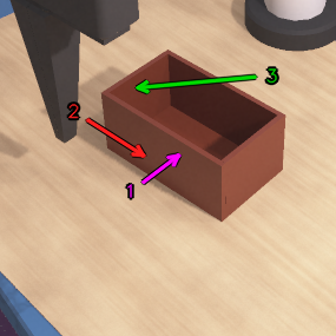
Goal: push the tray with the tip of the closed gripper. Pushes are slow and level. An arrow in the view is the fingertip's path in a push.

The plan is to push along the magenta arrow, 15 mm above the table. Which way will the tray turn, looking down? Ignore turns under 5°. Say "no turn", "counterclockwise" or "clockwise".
no turn
